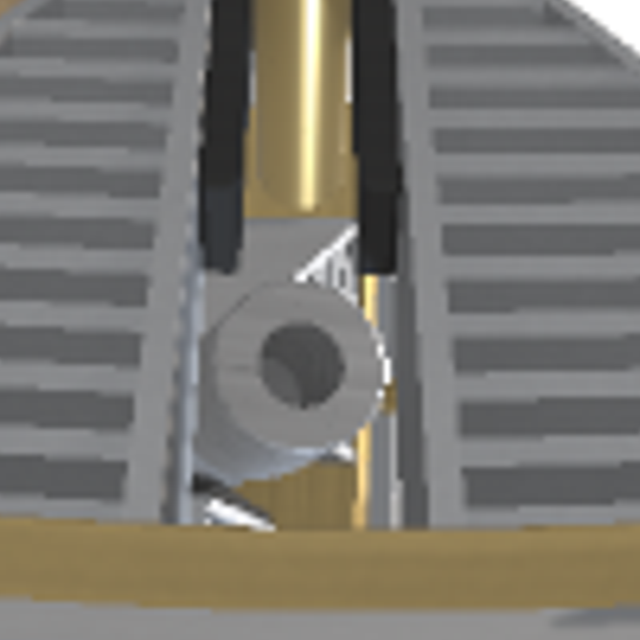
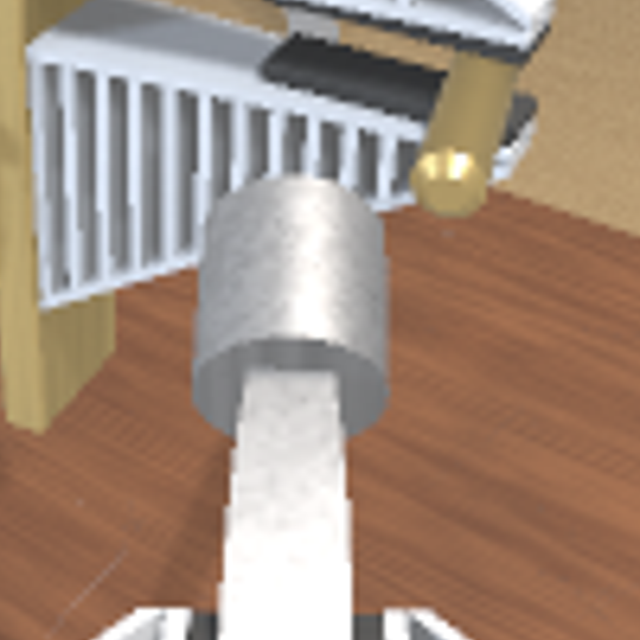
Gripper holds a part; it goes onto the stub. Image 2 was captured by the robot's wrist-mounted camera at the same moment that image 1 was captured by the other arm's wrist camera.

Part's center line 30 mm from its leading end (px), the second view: [287, 564]
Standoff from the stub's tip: 10.9 mm
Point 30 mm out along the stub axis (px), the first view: [296, 353]
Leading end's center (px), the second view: [293, 235]
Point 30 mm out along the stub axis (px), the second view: [377, 411]
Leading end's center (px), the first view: [301, 364]
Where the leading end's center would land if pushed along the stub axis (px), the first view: [303, 300]
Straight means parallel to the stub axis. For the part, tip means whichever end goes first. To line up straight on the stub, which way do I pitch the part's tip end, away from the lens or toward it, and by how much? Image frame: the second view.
Away from the lens, 13°
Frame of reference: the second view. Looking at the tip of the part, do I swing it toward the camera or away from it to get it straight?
Away
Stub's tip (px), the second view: [445, 194]
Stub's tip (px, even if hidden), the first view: [299, 182]
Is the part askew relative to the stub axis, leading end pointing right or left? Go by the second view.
Left
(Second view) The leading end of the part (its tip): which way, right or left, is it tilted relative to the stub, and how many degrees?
Left, 16°
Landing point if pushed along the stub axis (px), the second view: [323, 167]
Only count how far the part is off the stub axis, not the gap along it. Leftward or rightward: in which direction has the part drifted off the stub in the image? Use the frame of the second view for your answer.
Leftward
